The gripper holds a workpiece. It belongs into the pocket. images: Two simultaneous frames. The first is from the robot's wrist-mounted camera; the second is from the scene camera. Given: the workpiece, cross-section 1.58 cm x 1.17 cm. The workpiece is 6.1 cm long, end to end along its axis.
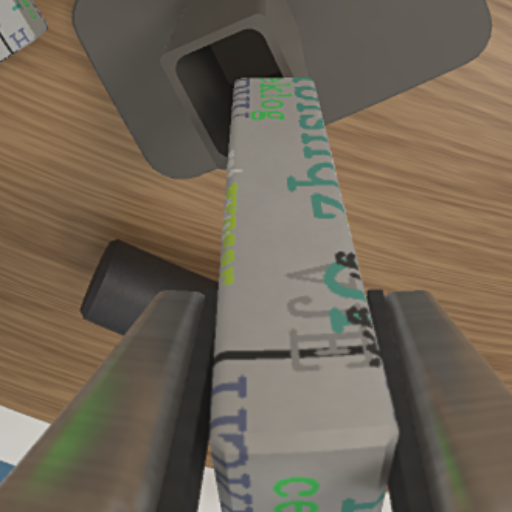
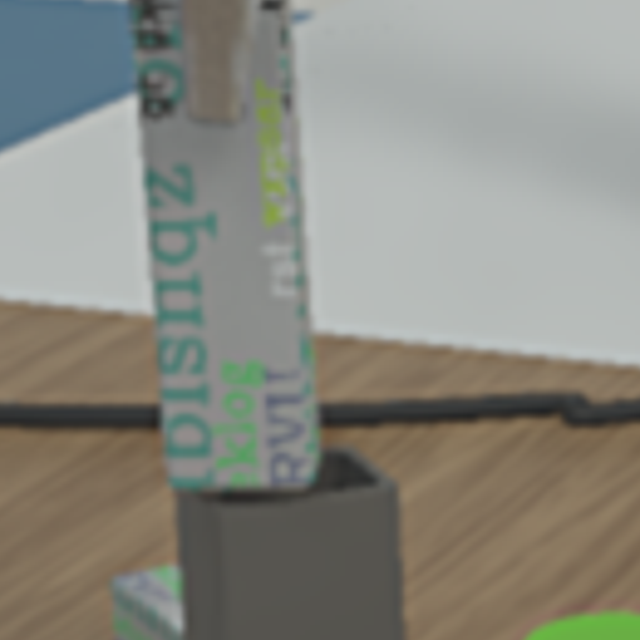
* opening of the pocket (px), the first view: [239, 96]
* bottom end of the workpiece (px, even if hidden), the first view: [274, 124]
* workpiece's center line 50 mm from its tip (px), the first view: [294, 387]
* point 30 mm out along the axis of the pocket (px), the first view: [230, 203]
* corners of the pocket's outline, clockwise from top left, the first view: [169, 61], [257, 23], [307, 128], [223, 162]
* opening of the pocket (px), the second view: [285, 477]
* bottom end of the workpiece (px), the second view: [245, 476]
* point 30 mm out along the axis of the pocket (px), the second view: [271, 215]
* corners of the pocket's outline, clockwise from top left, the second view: [185, 470], [342, 448], [386, 485], [225, 508]
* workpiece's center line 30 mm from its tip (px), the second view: [226, 211]
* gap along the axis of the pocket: 2 mm
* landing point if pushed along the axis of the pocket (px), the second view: [246, 492]
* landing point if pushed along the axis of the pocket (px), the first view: [274, 118]
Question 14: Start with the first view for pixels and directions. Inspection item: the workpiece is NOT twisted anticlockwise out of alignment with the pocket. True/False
True
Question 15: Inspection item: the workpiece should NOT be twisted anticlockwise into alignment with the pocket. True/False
False
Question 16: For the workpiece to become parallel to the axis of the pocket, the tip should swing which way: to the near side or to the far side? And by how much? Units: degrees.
far side, 1°
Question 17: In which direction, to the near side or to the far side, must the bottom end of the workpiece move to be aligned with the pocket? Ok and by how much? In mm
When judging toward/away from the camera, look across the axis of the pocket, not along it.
near side, 4 mm
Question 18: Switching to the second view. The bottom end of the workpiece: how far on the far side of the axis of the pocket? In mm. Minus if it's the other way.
-5
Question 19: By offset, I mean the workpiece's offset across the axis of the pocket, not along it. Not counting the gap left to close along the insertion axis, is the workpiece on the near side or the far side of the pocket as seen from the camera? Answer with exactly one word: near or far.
near
